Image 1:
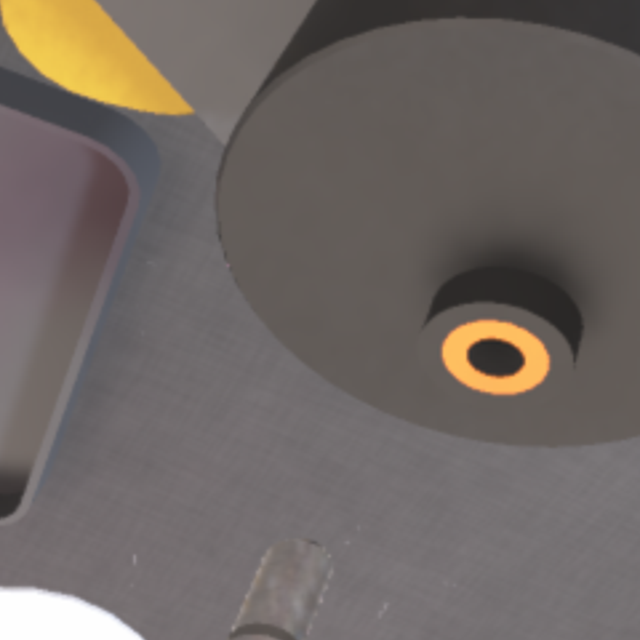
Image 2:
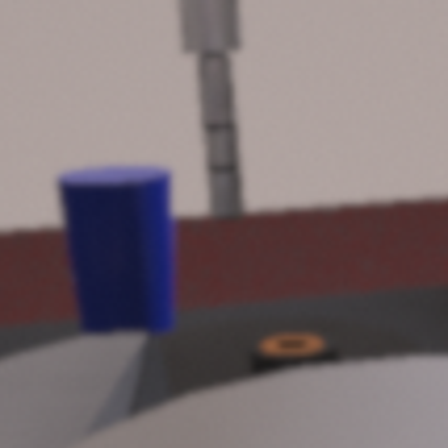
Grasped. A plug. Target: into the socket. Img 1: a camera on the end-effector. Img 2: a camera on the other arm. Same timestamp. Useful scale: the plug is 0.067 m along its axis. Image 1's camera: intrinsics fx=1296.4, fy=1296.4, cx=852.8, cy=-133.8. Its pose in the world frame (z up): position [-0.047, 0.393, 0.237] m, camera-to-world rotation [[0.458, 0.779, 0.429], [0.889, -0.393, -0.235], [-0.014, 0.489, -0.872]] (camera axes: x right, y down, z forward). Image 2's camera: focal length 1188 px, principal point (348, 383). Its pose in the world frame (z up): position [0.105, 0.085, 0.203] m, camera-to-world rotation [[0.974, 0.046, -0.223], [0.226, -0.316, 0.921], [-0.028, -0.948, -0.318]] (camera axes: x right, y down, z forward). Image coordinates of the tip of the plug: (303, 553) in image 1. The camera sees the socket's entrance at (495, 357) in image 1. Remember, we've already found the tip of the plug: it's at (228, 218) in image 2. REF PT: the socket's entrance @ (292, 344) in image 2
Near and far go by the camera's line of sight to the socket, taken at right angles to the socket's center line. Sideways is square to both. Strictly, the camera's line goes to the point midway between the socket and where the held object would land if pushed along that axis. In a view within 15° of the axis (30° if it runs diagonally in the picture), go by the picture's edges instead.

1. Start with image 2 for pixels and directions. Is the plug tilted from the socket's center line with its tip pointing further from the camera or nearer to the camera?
Nearer

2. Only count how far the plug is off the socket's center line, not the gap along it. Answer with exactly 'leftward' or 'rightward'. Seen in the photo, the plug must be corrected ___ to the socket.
rightward

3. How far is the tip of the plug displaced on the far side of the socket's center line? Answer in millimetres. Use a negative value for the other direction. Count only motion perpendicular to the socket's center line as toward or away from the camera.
-5

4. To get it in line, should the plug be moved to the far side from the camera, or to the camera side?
To the far side from the camera, 5 mm.
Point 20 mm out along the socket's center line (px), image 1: (445, 520)
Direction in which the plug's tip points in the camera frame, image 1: [0.00, -0.44, 0.90]
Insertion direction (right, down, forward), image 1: [0.01, -0.49, 0.87]
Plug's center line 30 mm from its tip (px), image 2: (212, 52)
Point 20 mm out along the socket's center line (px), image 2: (287, 245)
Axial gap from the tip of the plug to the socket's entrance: 27 mm
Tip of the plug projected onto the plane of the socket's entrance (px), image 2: (236, 354)
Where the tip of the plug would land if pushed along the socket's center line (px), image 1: (393, 329)
